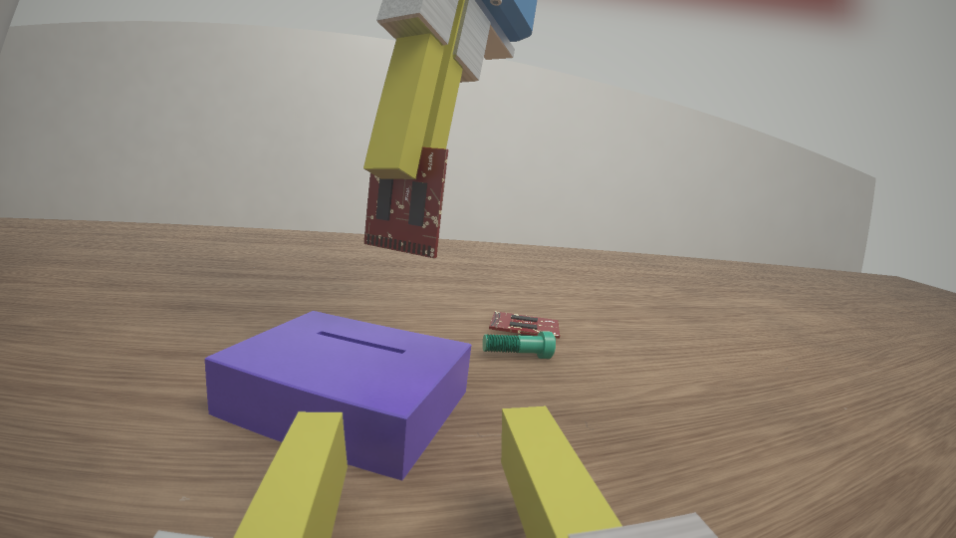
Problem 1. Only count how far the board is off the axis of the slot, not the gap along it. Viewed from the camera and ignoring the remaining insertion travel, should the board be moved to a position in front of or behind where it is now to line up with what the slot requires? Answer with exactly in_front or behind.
in_front

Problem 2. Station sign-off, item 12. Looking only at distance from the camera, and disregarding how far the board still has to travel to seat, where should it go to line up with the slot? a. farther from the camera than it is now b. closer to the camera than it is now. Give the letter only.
b

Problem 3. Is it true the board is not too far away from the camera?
No

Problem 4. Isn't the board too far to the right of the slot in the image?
Yes
